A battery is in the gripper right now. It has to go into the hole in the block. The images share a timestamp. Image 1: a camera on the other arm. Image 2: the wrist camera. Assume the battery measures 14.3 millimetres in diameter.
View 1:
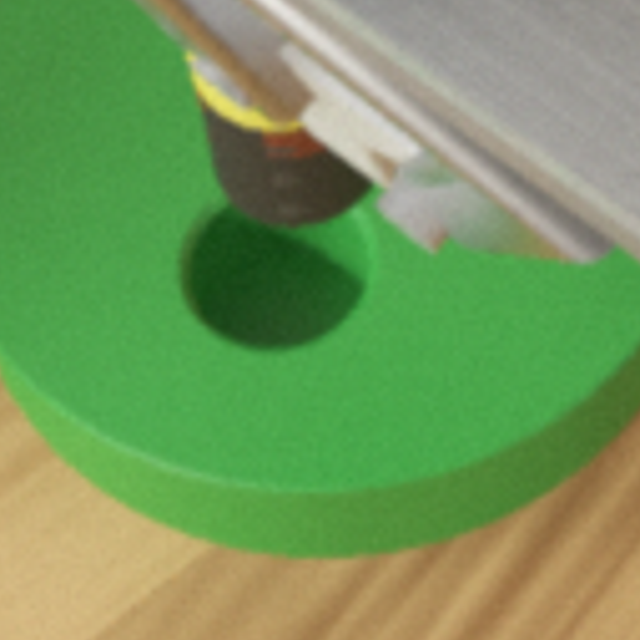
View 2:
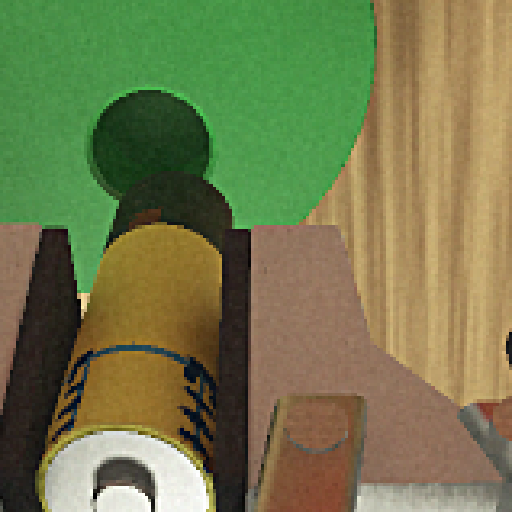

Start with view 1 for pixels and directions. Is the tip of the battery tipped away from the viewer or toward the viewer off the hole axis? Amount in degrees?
0°
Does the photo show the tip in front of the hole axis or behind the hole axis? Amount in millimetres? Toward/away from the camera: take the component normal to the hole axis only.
In front, 4.3 mm
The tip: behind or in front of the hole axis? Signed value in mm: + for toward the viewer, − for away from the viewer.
+4.3
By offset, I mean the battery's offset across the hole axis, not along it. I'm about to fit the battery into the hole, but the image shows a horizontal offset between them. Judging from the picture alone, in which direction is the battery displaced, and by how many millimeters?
Right, 3.3 mm.
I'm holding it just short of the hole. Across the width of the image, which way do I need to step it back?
To the left.
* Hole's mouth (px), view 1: (278, 261)
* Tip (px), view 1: (298, 155)
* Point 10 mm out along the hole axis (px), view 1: (268, 207)
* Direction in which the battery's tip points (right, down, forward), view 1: [0.01, 0.53, 0.85]
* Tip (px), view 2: (174, 224)
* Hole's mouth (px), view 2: (150, 149)
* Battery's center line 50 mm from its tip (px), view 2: (125, 496)
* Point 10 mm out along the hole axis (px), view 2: (142, 177)
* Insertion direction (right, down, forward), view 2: [0.00, -0.40, 0.92]
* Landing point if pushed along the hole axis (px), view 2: (188, 150)
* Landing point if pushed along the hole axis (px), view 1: (320, 295)
